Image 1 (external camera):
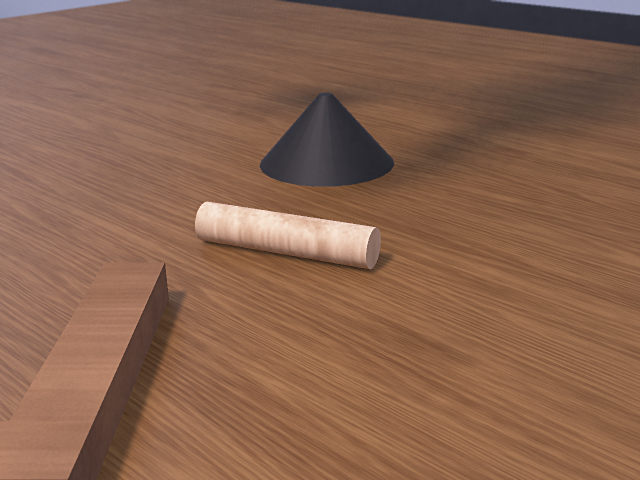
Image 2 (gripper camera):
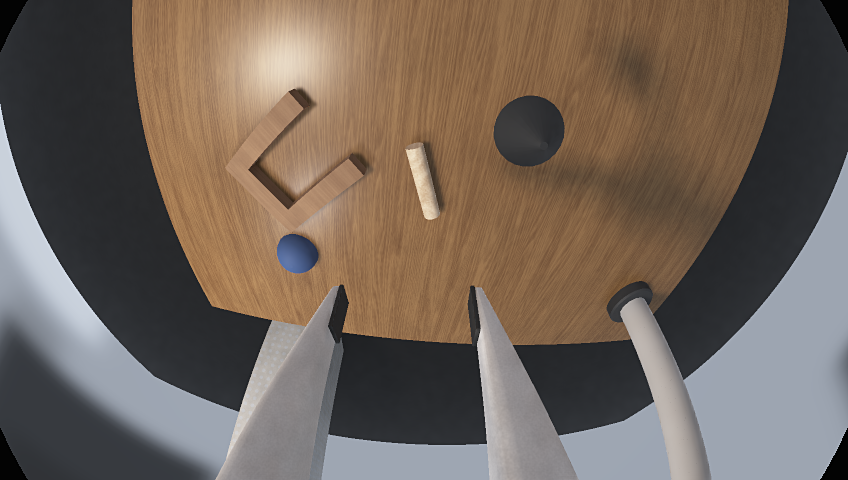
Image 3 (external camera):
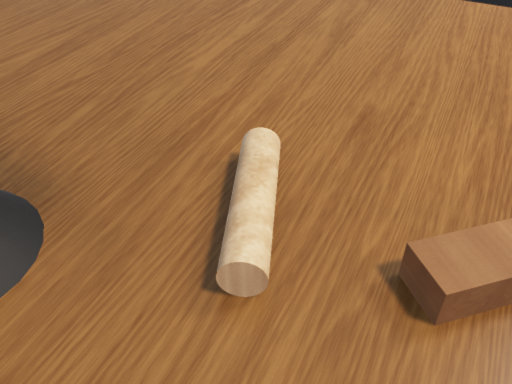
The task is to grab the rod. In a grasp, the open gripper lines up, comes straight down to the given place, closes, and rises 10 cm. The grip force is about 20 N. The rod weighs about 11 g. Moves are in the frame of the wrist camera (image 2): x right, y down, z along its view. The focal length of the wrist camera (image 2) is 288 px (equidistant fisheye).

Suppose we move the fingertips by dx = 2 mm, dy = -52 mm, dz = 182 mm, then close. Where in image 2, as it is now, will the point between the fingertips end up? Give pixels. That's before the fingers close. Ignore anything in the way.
(418, 214)

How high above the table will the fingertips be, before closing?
5 mm

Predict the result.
It's held firmly, and lifts cleanly.

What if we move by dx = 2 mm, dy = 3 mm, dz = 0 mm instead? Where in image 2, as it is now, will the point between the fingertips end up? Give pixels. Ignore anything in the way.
(411, 300)

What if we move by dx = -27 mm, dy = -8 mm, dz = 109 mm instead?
(381, 260)
